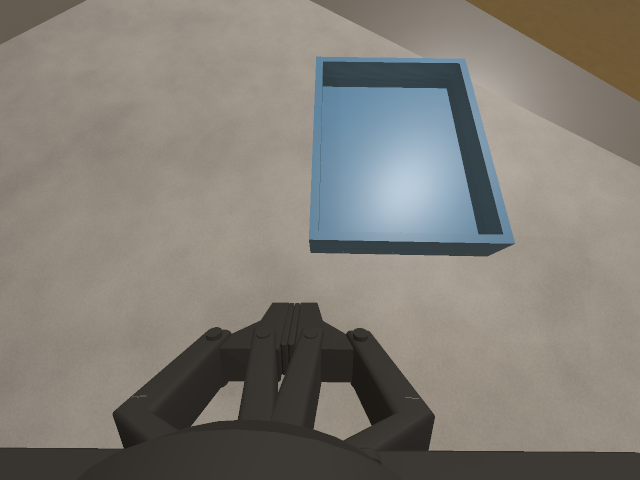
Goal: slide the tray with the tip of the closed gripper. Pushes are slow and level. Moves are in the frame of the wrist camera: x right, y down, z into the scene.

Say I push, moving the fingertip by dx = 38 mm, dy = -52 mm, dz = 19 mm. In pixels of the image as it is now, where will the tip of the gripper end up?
(378, 194)

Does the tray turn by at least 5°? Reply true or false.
false

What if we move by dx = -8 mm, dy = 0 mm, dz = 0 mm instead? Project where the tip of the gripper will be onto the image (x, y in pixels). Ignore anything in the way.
(274, 316)

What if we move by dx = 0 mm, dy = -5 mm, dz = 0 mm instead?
(295, 302)

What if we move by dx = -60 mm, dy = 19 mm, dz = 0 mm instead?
(145, 363)

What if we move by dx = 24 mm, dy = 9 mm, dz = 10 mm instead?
(352, 330)

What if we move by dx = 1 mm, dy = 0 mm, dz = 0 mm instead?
(298, 316)
